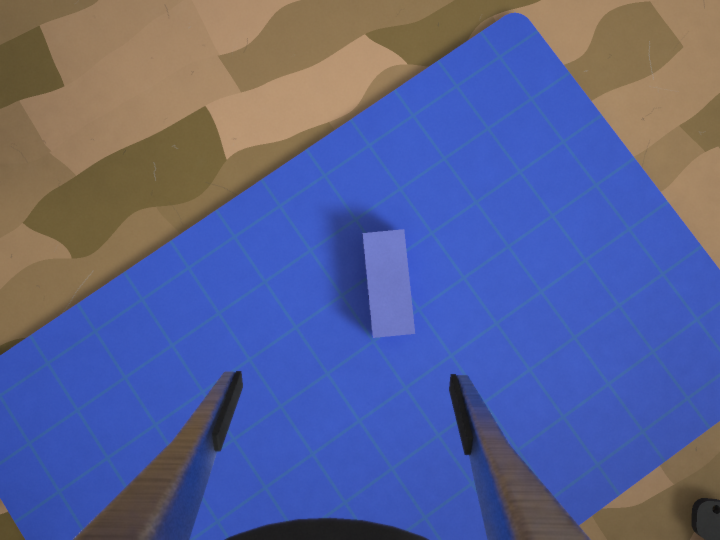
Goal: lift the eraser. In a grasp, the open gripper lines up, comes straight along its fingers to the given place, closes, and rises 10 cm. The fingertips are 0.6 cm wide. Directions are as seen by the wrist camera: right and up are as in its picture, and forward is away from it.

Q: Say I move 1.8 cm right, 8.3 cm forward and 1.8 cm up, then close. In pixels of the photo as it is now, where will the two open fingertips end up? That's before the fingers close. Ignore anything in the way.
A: [320, 304] and [456, 305]

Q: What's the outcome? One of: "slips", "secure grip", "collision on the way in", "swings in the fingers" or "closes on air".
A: secure grip

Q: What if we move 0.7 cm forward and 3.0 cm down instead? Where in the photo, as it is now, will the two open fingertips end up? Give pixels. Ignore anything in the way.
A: [247, 462] and [445, 465]

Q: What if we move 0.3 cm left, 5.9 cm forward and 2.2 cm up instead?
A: [267, 298] and [417, 300]
